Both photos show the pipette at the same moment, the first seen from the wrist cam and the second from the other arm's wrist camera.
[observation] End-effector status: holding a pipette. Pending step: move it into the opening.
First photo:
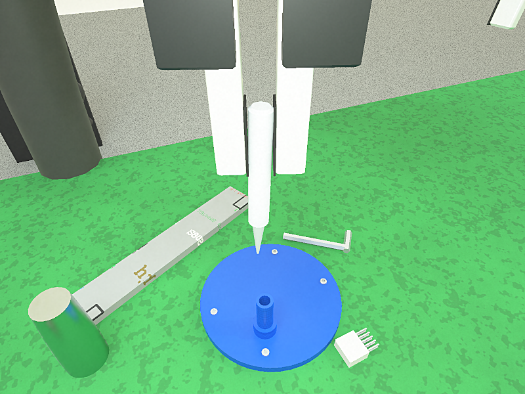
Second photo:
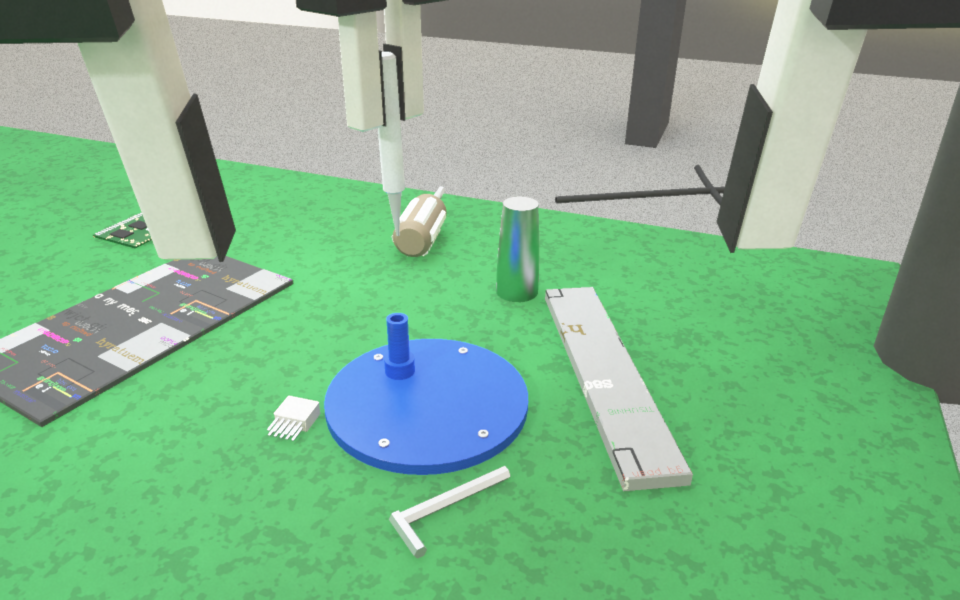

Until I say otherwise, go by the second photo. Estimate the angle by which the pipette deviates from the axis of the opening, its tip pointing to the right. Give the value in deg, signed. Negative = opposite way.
+1.6
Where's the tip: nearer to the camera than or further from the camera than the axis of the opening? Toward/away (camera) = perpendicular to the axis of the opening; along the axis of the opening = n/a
Further
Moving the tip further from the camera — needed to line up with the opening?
No
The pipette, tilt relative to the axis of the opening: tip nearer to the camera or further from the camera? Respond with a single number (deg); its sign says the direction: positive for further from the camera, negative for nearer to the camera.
+1.3
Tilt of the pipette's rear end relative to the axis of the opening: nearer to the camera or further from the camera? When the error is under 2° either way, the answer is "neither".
neither
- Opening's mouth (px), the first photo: (264,300)
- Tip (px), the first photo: (257,252)
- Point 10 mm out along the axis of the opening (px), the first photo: (264,288)
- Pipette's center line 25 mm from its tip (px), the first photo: (258,210)
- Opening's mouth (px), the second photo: (397,318)
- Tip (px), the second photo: (397,235)
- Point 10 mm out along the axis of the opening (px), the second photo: (396,297)
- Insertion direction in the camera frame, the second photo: [-0.01, 0.86, 0.50]
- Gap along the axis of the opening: 37.0 mm
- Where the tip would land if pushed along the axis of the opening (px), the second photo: (401,315)
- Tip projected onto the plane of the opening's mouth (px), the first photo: (259,300)
